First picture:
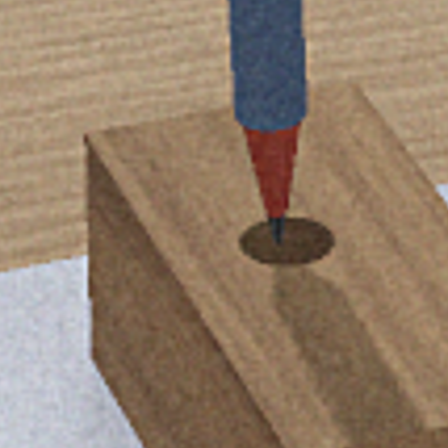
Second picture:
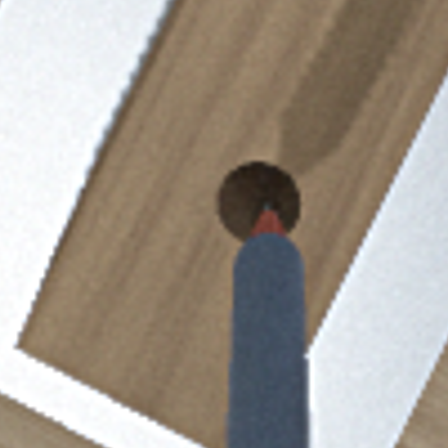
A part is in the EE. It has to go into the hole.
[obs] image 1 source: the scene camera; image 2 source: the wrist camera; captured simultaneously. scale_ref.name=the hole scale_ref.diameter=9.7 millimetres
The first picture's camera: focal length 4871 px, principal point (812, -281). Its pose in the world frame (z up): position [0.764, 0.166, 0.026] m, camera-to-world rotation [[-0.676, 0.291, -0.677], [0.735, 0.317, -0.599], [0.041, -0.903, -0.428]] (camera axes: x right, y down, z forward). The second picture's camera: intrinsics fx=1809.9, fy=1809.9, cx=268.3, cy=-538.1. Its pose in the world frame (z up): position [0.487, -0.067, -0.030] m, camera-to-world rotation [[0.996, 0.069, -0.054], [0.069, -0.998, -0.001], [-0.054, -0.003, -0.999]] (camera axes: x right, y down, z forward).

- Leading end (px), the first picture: (278, 243)
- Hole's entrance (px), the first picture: (287, 241)
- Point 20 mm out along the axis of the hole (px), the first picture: (286, 69)
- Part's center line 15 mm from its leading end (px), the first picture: (271, 118)
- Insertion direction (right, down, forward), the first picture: [-0.04, 0.90, 0.43]
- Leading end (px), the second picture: (268, 206)
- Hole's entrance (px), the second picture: (259, 203)
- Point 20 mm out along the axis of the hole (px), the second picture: (247, 282)
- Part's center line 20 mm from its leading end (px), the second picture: (268, 286)
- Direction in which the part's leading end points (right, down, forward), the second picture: [0.00, 0.00, 1.00]
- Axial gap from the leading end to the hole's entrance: 0.2 mm
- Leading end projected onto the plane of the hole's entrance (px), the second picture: (268, 205)
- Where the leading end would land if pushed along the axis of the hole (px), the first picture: (278, 245)
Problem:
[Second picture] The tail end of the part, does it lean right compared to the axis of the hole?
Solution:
Yes
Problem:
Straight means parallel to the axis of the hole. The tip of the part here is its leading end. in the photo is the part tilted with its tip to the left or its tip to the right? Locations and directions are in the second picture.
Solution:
left
